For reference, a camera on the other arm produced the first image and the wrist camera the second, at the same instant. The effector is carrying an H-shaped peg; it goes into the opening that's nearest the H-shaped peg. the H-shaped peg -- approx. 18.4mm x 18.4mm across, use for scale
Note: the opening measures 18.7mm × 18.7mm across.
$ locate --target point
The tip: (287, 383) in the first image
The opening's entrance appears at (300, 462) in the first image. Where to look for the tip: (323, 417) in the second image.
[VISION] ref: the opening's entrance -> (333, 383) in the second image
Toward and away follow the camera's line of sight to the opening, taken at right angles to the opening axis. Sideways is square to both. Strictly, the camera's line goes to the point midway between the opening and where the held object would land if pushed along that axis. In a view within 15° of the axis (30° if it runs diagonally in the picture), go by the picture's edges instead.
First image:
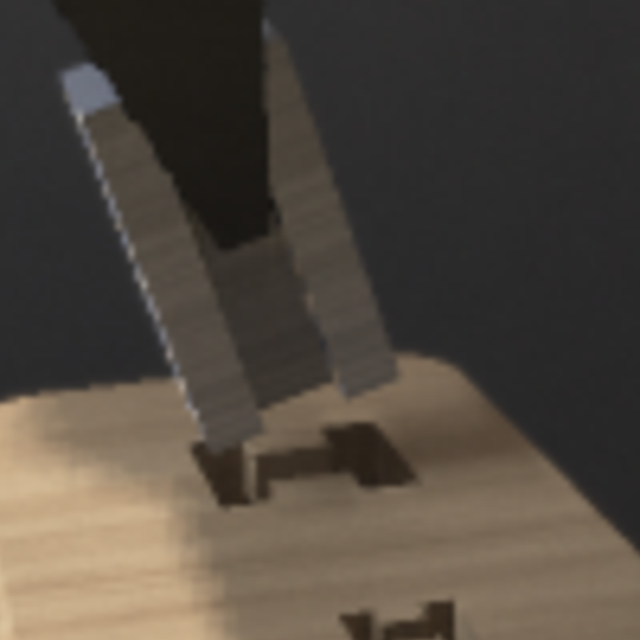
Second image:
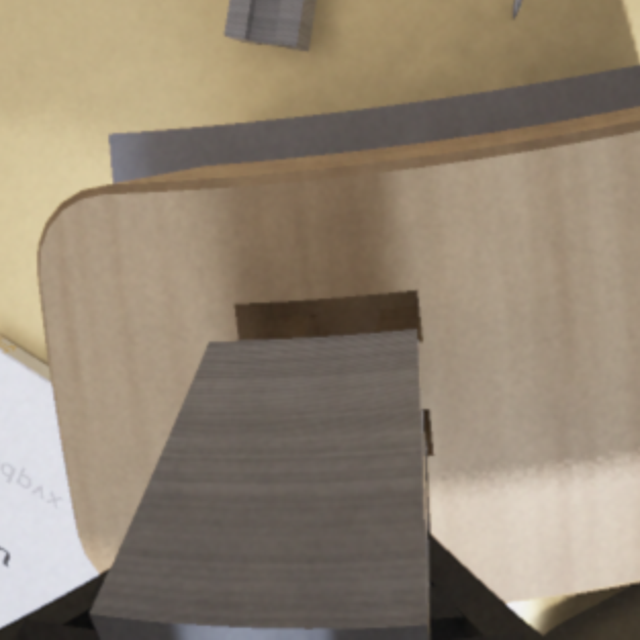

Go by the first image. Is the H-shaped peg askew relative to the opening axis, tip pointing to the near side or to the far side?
far side
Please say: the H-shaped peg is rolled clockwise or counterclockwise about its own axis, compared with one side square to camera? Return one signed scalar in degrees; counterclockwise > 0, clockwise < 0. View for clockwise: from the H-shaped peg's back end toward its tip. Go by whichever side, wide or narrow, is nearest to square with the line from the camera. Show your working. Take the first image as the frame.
Across its tip, its midline runs from (195, 419) to (378, 347)
Square to the camera, that would run from (194, 417) to (379, 349)
So it's rolled about 4° counterclockwise
So: 4
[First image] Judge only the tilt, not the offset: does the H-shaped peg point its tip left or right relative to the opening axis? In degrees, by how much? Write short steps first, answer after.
Tip at (287, 383)
10 mm back along its center line: (252, 288)
If it were straight, that would be at (280, 280)
The difference has a component of 28.7 px left
At about 10.87 px/mm, that's 28.7 / 10.87 = 2.6 mm
Its back end leans asin(2.6 / 10) = 15° that way, so its tip points right
So: right, 15 degrees
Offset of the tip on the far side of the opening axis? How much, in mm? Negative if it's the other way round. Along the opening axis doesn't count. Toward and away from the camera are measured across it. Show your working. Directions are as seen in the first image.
The first image: tip at (287, 383), opening at (300, 462)
The second image: tip at (323, 417), opening at (333, 383)
Let g be the gap along the axis, d the offset away from the first image's camera, and s the offset to the right in the first image
s ≈ -0.8 mm
In the first image it looks 7.4 mm out along the axis: 0.94 g + 0.33 d = 7.4
In the second image it looks 0.4 mm across the axis (right is positive): -0.96 d - 0.28 s = 0.4
Solving: g = 7.9 mm, d = -0.2 mm
So: -0.2
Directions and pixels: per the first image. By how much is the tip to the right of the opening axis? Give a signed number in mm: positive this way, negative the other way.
-0.8
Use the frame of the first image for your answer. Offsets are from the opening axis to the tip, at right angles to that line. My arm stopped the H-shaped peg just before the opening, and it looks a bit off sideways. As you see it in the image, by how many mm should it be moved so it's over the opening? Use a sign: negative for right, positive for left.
-0.8 mm
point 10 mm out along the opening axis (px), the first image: (294, 361)
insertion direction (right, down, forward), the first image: [0.06, 0.96, 0.27]
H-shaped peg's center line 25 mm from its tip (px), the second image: (291, 619)
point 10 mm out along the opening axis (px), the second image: (318, 417)
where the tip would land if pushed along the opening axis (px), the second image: (334, 390)
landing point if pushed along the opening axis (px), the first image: (292, 463)
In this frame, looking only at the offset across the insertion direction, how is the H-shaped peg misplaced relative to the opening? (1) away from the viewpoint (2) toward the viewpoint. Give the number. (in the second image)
1
